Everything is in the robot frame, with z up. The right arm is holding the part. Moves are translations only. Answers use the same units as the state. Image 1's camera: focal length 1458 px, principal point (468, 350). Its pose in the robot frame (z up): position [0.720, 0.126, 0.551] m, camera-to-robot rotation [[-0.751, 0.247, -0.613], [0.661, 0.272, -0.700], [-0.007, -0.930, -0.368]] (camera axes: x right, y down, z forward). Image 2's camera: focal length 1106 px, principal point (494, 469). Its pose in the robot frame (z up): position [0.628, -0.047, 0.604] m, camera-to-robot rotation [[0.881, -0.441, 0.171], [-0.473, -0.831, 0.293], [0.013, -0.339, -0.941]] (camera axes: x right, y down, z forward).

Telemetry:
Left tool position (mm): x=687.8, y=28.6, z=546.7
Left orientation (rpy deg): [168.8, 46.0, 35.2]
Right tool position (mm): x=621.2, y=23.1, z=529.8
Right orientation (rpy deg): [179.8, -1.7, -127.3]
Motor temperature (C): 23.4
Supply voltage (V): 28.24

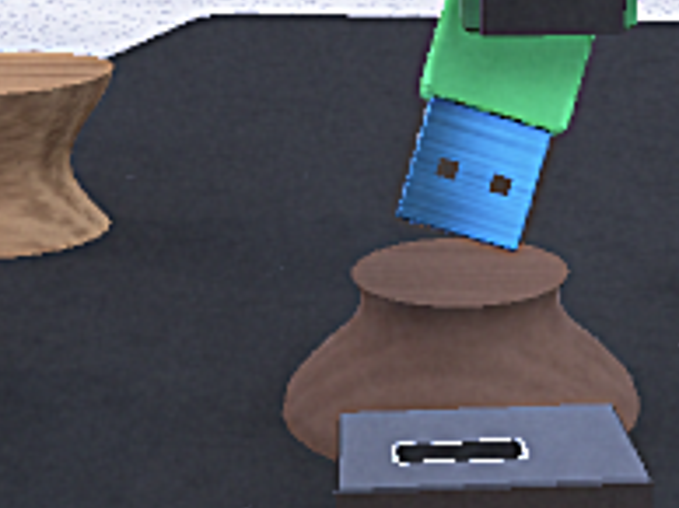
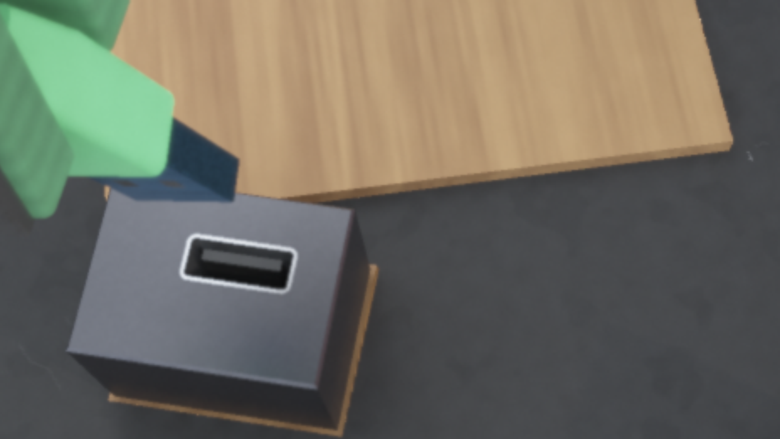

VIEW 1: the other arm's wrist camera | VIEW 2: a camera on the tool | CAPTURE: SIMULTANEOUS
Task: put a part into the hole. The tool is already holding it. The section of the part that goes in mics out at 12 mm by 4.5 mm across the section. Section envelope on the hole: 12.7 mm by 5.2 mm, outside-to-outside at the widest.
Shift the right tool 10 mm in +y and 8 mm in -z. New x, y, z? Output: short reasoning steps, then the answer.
Now at x=621.2, y=23.1, z=529.8
Move by x=0.0, y=10.0, z=-8.0
x: 621.2 + 0.0 = 621.2
y: 23.1 + 10.0 = 33.1
z: 529.8 - 8.0 = 521.8
So: x=621.2, y=33.1, z=521.8

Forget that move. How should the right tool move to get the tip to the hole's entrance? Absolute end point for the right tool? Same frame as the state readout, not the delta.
x=623.1, y=25.6, z=508.2
